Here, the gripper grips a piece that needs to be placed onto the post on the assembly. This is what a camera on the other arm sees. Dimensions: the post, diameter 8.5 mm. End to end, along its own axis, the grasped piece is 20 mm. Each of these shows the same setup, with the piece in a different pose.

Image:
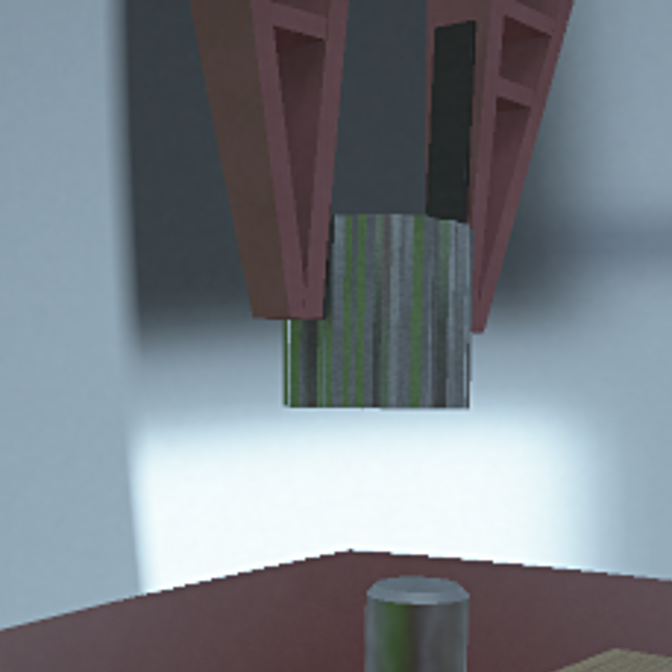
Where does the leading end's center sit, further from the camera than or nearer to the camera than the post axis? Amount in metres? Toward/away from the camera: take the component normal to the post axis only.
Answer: Further, 0.0299 m
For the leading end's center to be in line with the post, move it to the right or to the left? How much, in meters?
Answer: Right, 0.0042 m
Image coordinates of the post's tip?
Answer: (418, 584)
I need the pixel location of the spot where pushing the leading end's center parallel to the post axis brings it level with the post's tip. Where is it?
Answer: (373, 533)

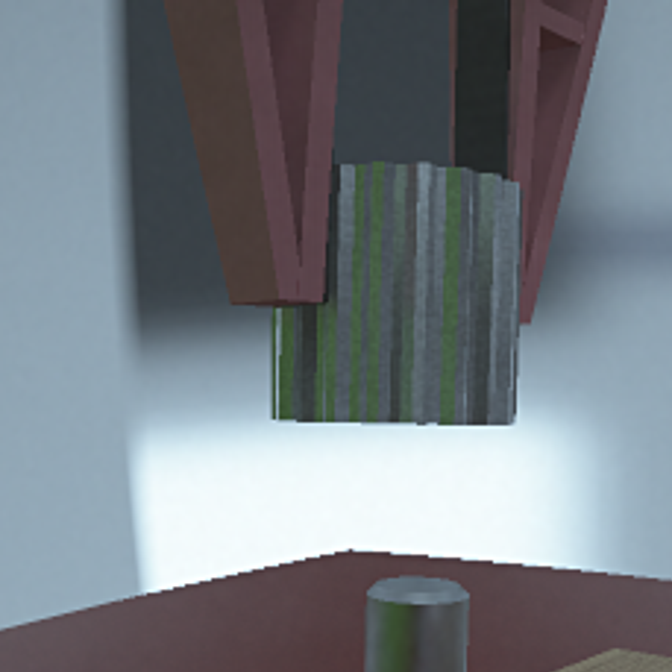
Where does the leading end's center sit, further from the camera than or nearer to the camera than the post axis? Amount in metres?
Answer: Further, 0.0025 m
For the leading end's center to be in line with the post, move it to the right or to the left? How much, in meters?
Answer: Right, 0.0024 m
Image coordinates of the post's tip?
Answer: (418, 584)
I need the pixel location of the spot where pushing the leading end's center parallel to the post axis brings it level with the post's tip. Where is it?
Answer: (389, 578)
